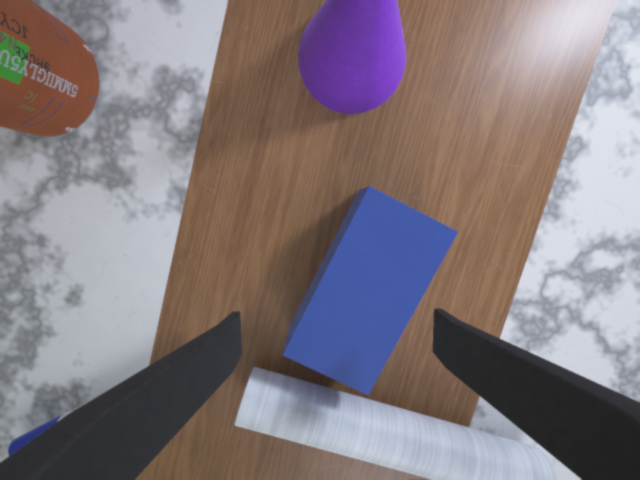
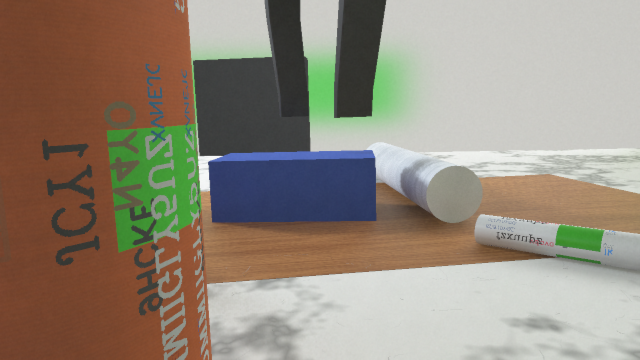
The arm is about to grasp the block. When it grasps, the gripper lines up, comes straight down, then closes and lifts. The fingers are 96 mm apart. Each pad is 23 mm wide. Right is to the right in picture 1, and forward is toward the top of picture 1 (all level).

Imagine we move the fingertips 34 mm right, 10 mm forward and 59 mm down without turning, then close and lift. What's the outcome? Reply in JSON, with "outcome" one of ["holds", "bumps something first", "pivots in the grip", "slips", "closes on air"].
{"outcome": "bumps something first"}

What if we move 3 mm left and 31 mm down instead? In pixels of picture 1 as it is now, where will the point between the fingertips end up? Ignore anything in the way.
[329, 310]

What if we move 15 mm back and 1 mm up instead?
[337, 361]

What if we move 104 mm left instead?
[128, 333]

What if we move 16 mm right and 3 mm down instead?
[368, 329]

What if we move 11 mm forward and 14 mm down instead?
[335, 302]

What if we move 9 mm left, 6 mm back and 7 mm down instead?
[320, 338]

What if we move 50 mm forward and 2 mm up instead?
[338, 232]
